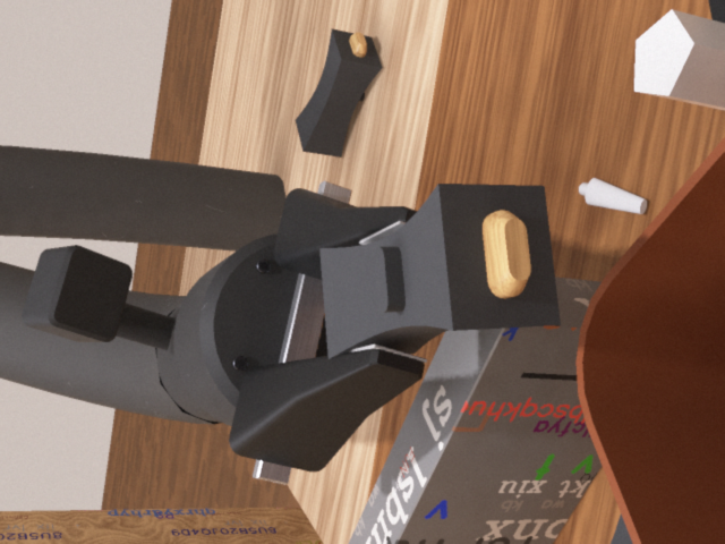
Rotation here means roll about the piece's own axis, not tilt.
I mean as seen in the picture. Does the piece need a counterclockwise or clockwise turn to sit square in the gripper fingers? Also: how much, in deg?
Clockwise, 18°
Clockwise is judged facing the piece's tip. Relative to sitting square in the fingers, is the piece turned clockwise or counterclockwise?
Counterclockwise
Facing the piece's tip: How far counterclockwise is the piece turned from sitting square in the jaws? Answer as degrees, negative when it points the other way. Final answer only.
18
